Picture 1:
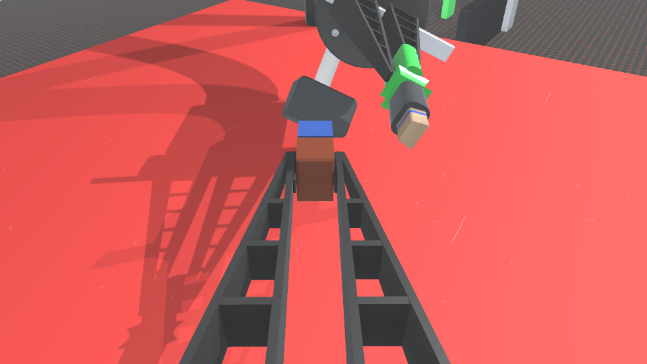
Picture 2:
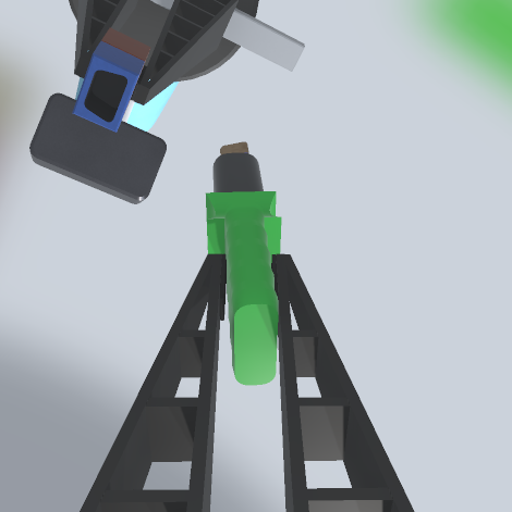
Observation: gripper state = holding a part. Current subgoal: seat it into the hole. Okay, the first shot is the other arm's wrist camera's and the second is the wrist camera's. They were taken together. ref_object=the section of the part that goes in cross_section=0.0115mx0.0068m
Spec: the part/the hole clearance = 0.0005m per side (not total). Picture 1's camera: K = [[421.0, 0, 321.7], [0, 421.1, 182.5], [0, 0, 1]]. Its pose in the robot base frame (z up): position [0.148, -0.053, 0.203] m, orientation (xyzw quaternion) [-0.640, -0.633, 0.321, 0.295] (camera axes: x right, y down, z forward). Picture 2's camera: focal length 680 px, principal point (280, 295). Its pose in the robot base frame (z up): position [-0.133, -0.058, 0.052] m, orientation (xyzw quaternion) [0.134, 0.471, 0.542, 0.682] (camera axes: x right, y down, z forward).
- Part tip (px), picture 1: (412, 134)
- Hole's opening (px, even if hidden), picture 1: (315, 140)
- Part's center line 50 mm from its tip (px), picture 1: (402, 77)
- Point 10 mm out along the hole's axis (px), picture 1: (315, 126)
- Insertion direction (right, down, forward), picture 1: [0.01, 0.59, -0.81]
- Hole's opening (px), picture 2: (104, 94)
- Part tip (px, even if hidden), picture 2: (234, 162)
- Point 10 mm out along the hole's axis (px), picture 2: (97, 109)
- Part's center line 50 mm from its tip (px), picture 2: (248, 282)
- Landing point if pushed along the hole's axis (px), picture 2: (234, 157)
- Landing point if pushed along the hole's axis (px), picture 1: (414, 138)
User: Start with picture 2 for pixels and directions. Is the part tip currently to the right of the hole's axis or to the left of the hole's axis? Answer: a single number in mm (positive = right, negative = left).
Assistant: +33.8
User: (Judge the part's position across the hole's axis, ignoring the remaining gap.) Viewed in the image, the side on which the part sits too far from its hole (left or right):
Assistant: Right
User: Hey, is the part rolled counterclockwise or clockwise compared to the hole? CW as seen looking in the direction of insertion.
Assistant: Counterclockwise
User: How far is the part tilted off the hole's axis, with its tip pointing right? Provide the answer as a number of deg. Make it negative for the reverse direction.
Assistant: -5
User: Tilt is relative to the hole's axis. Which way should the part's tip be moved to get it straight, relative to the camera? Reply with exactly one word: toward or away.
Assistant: away
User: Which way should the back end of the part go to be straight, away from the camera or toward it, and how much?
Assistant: Toward the camera, 2 degrees.
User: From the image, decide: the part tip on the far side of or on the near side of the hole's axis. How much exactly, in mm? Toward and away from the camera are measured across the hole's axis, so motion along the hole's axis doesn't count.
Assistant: Far side, 6.0 mm
